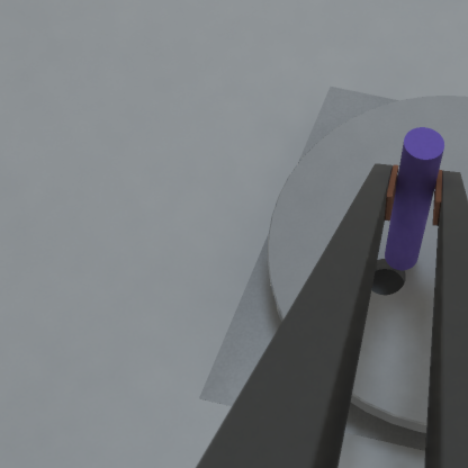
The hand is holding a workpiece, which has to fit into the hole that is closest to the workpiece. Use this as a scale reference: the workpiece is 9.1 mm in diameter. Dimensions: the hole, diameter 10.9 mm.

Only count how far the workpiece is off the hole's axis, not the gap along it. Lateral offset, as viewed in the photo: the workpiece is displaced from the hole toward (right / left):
Right

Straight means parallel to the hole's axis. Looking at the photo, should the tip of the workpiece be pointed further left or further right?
It should be pointed further right.

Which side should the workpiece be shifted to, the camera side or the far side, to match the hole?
The camera side, 6 mm.
